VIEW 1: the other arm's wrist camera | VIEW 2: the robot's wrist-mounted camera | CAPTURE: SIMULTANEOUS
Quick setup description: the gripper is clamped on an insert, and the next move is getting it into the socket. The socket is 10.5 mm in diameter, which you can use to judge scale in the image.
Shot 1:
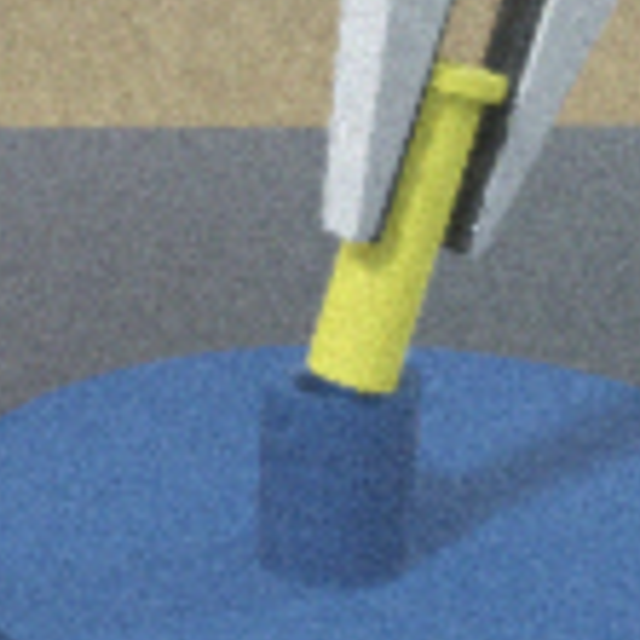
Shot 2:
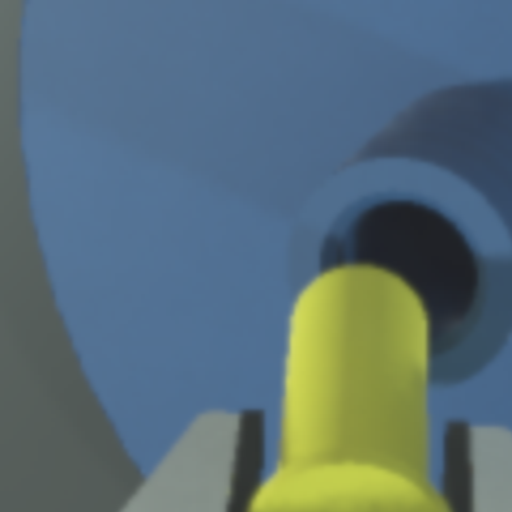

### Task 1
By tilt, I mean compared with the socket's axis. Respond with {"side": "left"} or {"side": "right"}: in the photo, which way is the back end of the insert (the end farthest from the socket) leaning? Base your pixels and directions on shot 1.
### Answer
{"side": "right"}

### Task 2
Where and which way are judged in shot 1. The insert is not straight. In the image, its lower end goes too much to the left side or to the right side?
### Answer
left

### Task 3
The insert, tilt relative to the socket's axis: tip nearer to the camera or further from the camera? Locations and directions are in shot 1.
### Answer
nearer

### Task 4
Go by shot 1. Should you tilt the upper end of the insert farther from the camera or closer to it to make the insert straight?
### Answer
closer

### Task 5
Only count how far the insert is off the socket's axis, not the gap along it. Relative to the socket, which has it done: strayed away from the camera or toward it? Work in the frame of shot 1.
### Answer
toward

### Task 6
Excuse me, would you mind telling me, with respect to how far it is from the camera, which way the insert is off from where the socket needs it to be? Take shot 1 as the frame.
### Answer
Too near the camera

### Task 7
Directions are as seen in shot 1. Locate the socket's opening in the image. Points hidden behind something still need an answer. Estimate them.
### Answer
(342, 377)

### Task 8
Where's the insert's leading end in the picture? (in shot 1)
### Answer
(350, 375)

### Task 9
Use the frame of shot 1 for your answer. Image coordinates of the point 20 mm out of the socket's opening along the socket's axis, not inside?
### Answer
(352, 198)

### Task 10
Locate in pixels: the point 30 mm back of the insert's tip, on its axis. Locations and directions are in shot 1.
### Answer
(434, 100)

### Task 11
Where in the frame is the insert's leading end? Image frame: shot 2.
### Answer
(359, 329)

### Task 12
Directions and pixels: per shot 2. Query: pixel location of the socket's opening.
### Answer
(402, 275)

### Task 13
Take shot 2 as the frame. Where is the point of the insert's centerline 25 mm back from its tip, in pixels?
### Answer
(352, 494)

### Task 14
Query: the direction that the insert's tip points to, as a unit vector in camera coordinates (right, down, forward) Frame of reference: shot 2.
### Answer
[0.05, -0.22, 0.97]

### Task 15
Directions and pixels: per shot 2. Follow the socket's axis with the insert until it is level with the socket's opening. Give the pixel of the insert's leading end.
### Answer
(366, 320)

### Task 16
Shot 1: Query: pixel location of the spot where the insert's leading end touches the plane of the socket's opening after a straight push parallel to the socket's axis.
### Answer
(349, 392)

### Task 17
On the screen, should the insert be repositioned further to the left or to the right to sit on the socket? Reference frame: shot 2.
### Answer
It should be repositioned further to the right.

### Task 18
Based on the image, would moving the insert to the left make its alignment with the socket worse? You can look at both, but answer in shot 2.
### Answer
Yes

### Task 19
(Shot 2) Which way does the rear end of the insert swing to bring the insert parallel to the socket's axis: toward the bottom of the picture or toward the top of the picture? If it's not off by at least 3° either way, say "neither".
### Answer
up

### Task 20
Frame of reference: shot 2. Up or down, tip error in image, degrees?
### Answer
Up 4°
